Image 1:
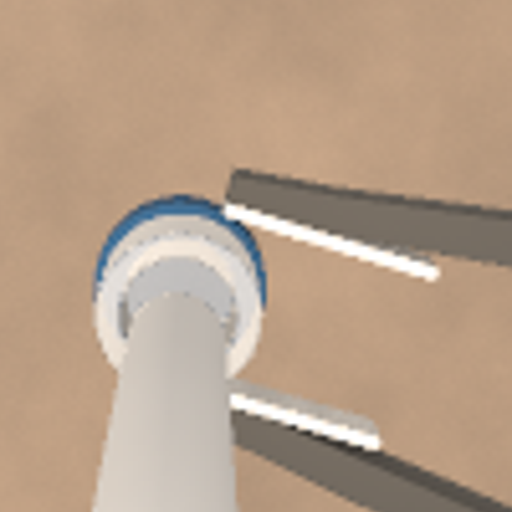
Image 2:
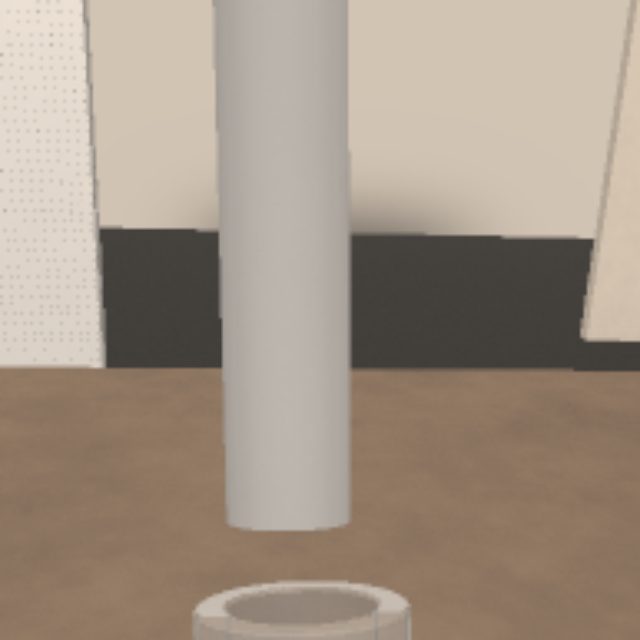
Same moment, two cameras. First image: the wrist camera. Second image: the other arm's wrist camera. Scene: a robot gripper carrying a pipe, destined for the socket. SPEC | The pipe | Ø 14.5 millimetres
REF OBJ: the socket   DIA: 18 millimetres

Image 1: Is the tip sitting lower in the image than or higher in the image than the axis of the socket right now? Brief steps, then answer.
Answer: Tip at (176, 340), socket at (178, 316)
Gap along the axis ≈ 10.2 mm
Pushed straight in, it lands at (177, 325)
Its miss has a component of 8.1 px toward the bottom of the picture
Scale that way ≈ 6.38 px/mm
Offset = 8.1 / 6.38 = 1.3 mm
Final answer: lower
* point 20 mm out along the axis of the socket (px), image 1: (177, 347)
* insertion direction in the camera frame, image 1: [0.00, -0.18, 0.98]
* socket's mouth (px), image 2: (302, 604)
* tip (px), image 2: (288, 520)
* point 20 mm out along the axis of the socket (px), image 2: (297, 436)
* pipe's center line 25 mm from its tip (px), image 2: (285, 301)
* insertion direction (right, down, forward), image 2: [0.02, 0.98, 0.20]
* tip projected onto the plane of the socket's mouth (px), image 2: (291, 605)

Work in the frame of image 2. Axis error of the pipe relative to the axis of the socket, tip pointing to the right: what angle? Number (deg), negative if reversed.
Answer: -1

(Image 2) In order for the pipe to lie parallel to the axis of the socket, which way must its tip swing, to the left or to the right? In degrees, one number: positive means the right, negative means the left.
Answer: 1
